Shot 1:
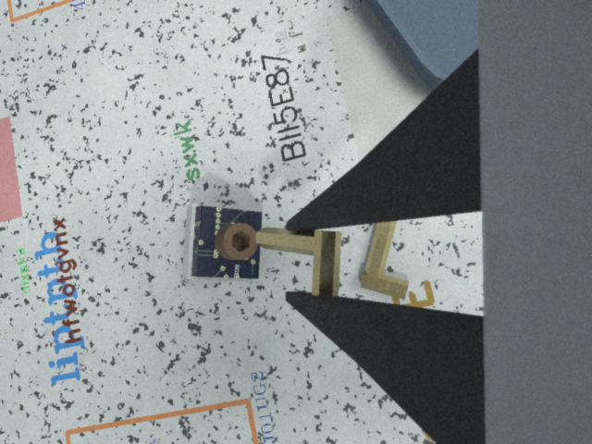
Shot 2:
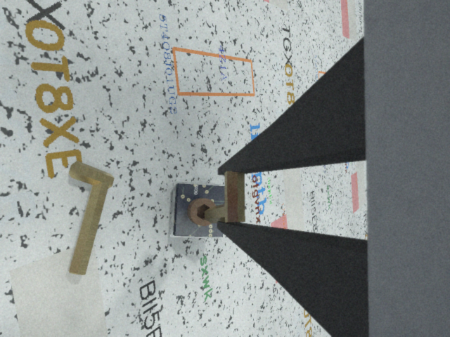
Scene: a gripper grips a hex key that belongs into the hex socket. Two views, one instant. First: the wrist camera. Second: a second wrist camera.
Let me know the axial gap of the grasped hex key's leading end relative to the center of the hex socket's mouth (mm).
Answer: 19.8
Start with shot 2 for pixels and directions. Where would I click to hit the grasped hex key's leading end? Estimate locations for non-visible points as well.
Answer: (211, 215)
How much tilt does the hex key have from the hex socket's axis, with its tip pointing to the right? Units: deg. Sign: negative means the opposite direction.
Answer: 1.0
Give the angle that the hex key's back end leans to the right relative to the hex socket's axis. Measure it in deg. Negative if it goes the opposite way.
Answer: -1.0
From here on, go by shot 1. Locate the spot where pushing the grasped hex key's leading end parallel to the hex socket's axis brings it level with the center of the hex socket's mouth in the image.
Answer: (242, 239)
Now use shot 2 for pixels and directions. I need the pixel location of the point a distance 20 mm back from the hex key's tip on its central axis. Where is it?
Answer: (221, 213)
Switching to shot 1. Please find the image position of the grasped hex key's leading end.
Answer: (263, 237)
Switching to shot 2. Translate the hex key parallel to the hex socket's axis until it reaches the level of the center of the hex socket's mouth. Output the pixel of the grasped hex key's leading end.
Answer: (203, 213)
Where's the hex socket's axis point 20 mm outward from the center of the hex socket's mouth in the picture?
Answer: (212, 213)
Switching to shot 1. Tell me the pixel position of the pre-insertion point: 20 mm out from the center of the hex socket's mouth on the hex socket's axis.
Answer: (262, 239)
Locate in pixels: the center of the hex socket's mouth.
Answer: (241, 241)
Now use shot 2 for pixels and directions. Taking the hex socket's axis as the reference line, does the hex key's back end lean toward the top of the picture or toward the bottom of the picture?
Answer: Up
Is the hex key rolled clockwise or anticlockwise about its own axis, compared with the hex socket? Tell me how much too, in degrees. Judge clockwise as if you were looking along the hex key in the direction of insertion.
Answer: 2.2° anticlockwise
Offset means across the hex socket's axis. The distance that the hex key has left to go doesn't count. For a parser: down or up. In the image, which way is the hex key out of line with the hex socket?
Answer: down
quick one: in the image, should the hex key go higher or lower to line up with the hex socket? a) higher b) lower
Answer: a
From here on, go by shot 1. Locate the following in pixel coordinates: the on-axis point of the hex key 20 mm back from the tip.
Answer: (290, 240)
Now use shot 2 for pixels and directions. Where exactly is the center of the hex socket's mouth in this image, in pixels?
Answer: (204, 212)
